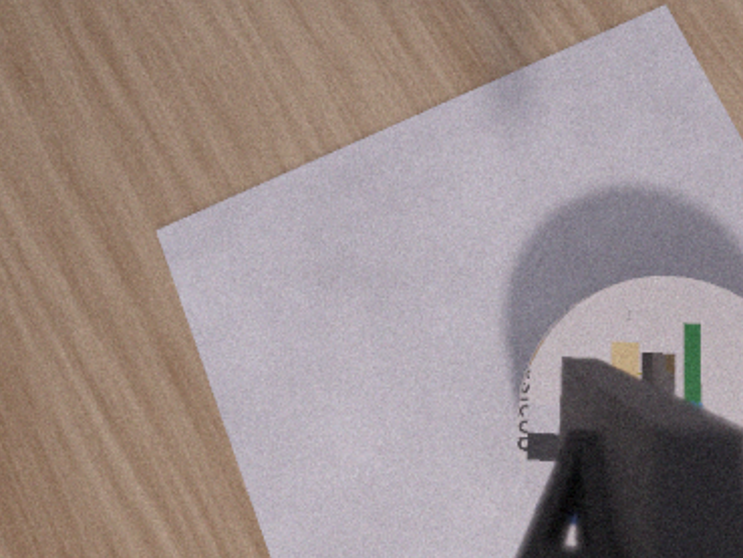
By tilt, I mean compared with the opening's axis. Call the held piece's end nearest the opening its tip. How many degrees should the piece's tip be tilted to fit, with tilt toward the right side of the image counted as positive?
1.6°

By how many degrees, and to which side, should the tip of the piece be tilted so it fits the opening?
1.6° to the right

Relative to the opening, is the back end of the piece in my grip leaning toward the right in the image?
Yes

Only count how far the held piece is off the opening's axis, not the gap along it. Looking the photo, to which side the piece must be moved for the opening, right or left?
Right

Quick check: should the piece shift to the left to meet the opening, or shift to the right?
It should shift to the right.

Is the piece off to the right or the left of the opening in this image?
The left

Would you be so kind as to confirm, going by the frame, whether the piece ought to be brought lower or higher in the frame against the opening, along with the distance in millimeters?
Lower, 3.7 mm
